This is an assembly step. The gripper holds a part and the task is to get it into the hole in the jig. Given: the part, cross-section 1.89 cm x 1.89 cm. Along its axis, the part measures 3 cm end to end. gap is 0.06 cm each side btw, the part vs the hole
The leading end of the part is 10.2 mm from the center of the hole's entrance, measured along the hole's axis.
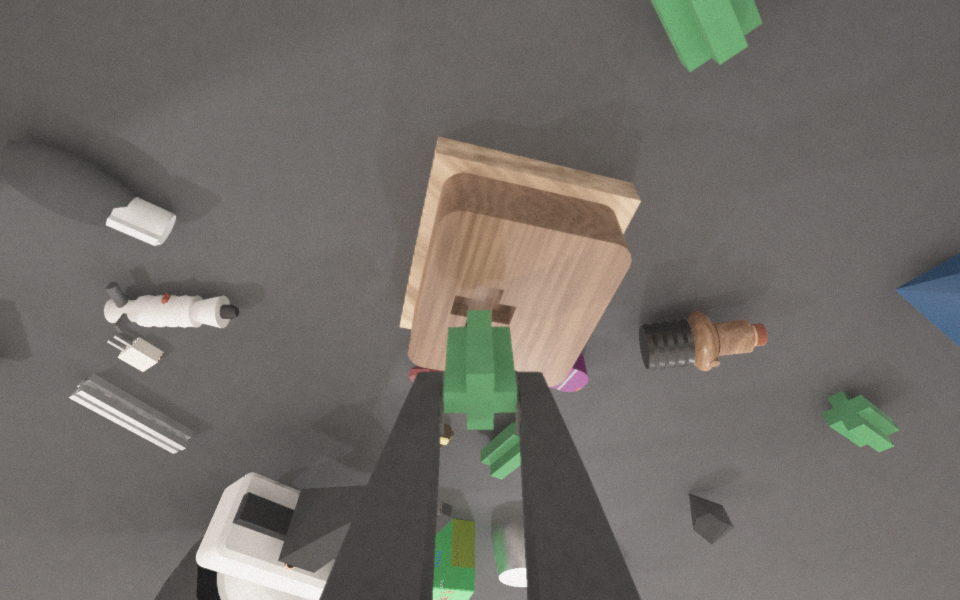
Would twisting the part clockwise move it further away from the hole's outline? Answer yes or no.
No

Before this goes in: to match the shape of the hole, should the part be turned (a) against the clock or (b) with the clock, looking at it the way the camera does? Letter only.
b

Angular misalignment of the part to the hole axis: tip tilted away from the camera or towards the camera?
Away

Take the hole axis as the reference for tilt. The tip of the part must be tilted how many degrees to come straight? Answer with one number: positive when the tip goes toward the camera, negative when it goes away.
+11°

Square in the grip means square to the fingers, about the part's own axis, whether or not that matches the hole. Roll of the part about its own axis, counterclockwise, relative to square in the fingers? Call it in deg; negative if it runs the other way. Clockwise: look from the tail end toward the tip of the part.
0

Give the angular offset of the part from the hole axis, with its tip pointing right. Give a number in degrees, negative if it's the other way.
-1

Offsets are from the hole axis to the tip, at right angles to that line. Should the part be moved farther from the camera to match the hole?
No

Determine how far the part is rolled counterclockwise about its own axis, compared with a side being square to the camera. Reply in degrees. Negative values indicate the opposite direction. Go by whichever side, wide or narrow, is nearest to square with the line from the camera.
-1

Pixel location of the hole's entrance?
[483, 310]

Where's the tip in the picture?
[479, 336]

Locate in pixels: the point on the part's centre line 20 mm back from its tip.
[479, 377]

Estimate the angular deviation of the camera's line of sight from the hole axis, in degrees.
43

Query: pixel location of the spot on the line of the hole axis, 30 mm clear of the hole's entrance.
[483, 383]

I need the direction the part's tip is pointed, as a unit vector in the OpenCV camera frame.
[-0.01, -0.51, 0.86]

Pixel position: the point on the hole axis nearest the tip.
[483, 333]

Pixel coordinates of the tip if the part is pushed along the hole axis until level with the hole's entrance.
[479, 313]
